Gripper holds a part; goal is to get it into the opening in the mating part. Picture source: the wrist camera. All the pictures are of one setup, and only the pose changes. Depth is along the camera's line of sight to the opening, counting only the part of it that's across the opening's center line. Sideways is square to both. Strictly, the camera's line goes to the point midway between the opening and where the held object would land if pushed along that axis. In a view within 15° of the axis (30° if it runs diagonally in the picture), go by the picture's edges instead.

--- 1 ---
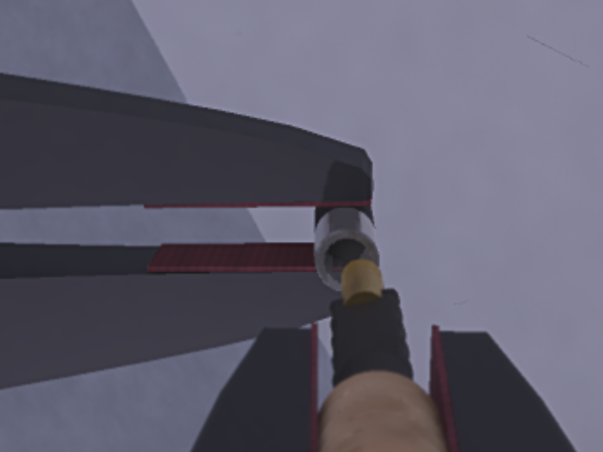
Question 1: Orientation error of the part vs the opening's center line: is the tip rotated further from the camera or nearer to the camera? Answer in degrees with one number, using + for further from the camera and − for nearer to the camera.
0.0

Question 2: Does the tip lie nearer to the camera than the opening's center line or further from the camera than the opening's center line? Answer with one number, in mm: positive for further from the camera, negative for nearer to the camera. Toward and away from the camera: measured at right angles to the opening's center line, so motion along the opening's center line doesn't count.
1

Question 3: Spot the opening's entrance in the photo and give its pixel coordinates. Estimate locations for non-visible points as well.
[347, 261]

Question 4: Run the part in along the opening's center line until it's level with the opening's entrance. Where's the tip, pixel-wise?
[360, 264]

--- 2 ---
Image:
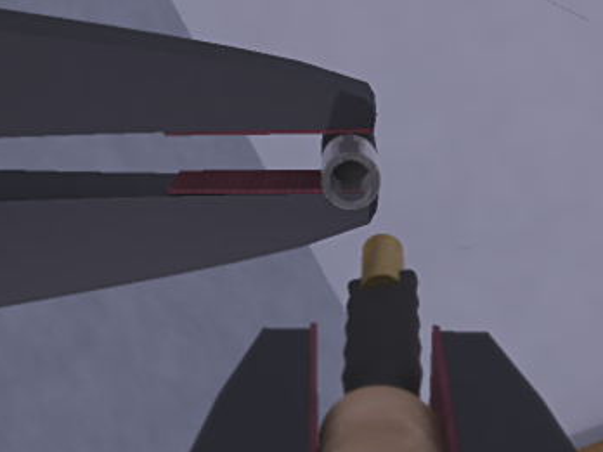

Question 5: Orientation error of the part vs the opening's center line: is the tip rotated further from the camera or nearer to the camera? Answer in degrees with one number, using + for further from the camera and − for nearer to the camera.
-5.0

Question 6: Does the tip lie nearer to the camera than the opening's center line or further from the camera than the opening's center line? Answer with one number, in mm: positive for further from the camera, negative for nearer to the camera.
4

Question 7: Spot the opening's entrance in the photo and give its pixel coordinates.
[350, 181]

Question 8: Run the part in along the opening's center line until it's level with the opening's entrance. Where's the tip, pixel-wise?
[376, 201]

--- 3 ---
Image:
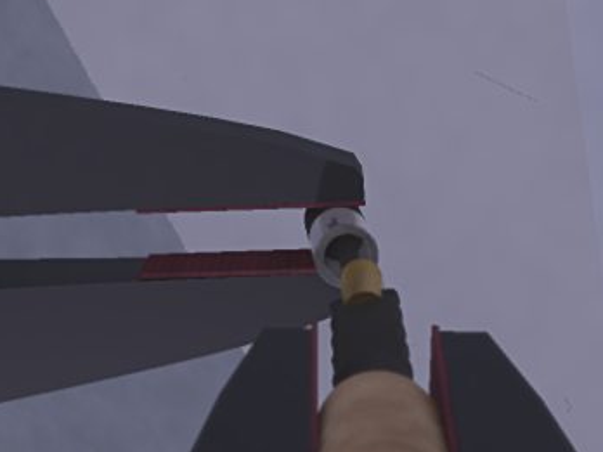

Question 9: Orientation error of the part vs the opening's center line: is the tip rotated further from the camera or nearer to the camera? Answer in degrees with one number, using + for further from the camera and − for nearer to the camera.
-1.8

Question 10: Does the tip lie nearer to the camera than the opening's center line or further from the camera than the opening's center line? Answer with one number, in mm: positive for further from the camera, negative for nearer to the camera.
2

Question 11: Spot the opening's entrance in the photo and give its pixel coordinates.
[347, 257]

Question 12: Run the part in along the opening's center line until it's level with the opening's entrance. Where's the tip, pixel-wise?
[356, 265]

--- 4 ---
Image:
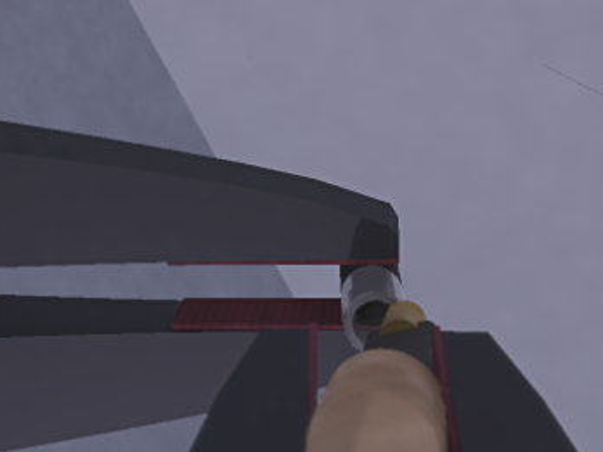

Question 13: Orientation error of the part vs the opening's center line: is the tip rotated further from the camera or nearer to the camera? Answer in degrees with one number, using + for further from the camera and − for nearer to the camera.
10.7

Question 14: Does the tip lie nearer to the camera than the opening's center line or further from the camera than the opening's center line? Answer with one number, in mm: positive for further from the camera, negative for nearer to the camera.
-1

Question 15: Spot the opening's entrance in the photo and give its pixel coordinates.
[376, 324]

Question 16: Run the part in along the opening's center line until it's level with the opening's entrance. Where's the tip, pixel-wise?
[403, 311]

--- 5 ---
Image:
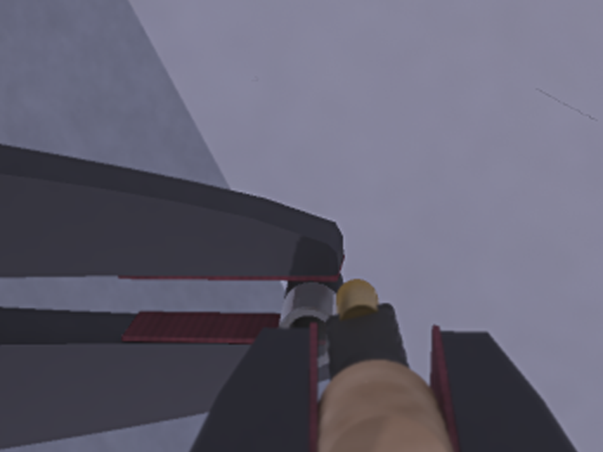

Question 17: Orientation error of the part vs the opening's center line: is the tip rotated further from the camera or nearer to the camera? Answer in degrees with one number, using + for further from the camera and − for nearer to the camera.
4.1

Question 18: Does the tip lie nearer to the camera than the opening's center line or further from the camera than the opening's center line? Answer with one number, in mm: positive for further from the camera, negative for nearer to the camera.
-10

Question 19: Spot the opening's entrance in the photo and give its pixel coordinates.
[308, 338]

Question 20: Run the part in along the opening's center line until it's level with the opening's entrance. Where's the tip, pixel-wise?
[357, 277]

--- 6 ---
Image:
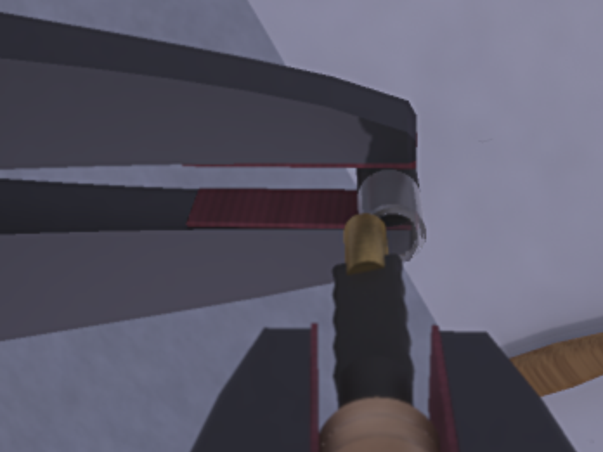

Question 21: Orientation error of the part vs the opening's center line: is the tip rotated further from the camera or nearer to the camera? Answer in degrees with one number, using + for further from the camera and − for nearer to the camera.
-0.2

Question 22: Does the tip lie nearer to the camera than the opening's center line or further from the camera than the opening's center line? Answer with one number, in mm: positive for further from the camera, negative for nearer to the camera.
-2

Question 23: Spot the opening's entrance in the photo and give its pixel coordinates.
[393, 235]

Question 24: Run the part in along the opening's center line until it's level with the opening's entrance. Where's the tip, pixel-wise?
[364, 223]

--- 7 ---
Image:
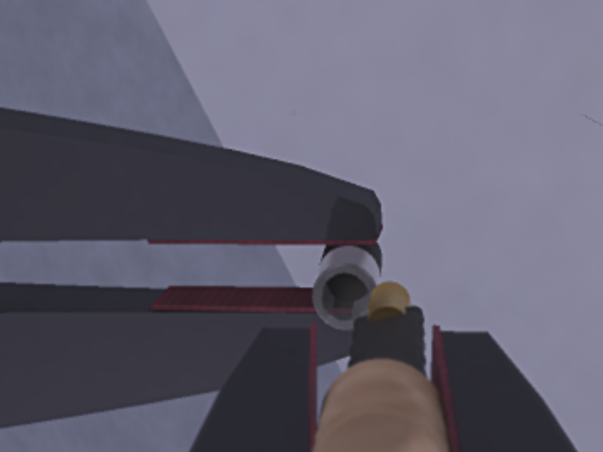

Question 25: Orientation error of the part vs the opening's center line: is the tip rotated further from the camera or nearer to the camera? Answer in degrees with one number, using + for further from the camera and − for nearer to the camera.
0.0

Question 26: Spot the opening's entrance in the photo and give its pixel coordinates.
[345, 297]

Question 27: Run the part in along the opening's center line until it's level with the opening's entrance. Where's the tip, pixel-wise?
[390, 299]

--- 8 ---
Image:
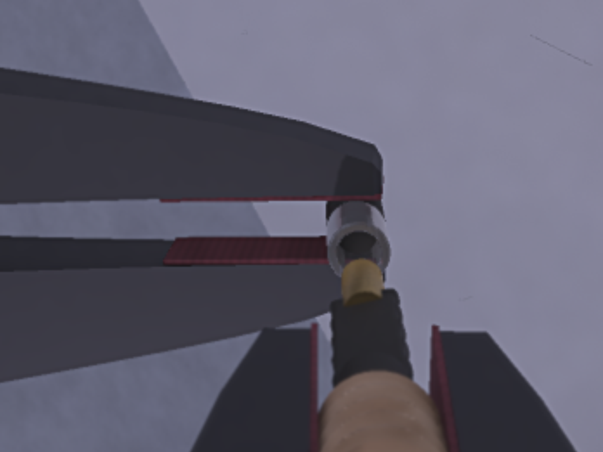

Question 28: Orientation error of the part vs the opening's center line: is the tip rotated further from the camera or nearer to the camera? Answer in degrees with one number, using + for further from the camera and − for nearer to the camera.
0.0

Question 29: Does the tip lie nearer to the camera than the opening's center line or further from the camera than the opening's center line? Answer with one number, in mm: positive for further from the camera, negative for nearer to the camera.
0

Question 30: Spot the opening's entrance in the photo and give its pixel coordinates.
[359, 253]

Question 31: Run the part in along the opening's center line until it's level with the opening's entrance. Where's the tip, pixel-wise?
[359, 253]
